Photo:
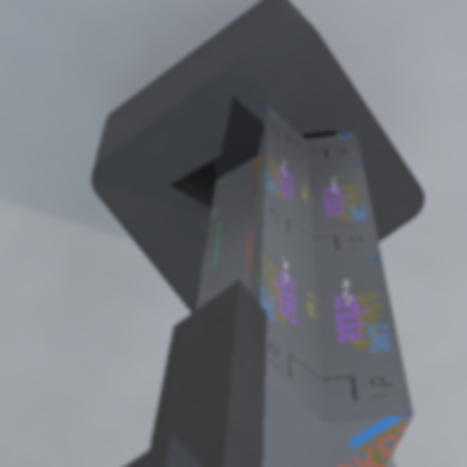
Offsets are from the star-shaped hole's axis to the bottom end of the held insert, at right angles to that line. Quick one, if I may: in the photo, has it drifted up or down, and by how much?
Up, 4 mm
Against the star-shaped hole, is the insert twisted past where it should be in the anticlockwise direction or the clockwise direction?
anticlockwise
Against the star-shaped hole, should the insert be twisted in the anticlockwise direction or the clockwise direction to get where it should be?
clockwise
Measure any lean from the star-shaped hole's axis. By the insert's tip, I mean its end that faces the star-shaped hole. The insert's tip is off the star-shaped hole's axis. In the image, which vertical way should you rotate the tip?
Down
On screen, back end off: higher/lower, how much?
Lower, 4.0°
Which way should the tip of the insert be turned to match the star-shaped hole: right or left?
Left
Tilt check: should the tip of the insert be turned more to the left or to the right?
left
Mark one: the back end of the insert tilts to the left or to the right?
left
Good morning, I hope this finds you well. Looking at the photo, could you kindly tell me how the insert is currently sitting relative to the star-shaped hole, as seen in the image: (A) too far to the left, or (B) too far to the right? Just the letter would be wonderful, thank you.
B
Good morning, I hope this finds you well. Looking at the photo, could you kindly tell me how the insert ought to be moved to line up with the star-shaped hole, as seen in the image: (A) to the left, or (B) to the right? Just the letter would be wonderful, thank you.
A
